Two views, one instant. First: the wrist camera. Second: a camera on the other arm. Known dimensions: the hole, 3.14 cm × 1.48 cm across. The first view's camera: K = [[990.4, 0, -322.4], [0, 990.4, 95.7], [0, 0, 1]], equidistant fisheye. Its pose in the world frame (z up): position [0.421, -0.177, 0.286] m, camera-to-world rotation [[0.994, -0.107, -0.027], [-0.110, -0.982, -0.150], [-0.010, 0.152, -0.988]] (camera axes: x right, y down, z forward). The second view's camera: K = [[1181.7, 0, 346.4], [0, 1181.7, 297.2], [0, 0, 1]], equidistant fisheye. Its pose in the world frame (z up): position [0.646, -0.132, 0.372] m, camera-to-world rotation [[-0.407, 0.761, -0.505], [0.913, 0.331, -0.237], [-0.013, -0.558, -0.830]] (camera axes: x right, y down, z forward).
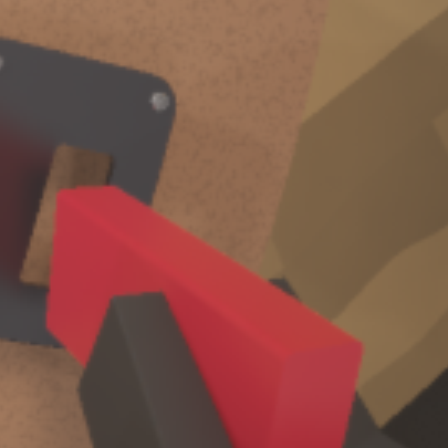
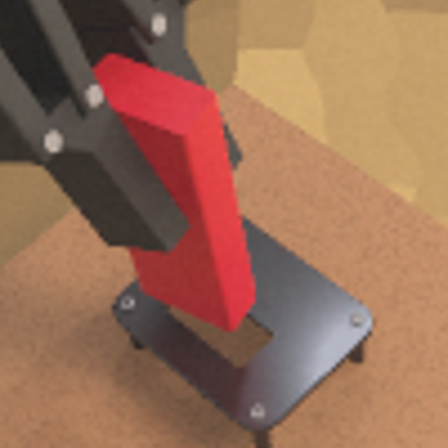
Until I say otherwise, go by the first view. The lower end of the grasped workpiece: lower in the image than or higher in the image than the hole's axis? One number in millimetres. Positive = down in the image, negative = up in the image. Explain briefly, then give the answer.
Tip at (82,259), hole at (68,220)
Gap along the axis ≈ 10.0 mm
Pushed straight in, it lands at (65,245)
Its miss has a component of 25.2 px down in the image
Scale that way ≈ 4.46 px/mm
Offset = 25.2 / 4.46 = 5.7 mm
Answer: 5.7

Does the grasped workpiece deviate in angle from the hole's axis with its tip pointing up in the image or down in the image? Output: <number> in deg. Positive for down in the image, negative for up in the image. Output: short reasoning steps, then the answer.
Tip at (82,259)
50 mm back along its center line: (198,356)
If it were straight, that would be at (191,351)
The difference has a component of 6.1 px down in the image
At about 5.69 px/mm, that's 6.1 / 5.69 = 1.1 mm
Its tail end leans asin(1.1 / 50) = 1° that way, so its tip points up in the image
Answer: -1

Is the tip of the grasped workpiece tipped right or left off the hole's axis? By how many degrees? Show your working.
Tip at (82,259)
50 mm back along its center line: (198,356)
If it were straight, that would be at (191,351)
The difference has a component of 8.2 px right
At about 5.16 px/mm, that's 8.2 / 5.16 = 1.6 mm
Its tail end leans asin(1.6 / 50) = 2° that way, so its tip points left
Answer: 2° left

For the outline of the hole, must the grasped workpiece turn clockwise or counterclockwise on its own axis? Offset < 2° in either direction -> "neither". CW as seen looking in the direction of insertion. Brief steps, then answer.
Across its tip, its midline runs from (75,327) to (88,187)
Matched to the hole, that would run from (60,327) to (103,188)
So it's rolled about 13° counterclockwise
Answer: clockwise
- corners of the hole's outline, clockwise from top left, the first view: (57,143), (117,156), (77,293), (18,283)
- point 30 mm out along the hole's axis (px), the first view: (124,262)
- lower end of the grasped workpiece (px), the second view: (198,293)
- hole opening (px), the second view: (218,321)
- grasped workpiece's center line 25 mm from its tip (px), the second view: (184,241)
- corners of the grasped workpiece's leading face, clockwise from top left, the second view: (167,254), (258,295), (232,334), (140,291)
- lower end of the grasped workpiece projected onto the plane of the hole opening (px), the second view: (202,312)
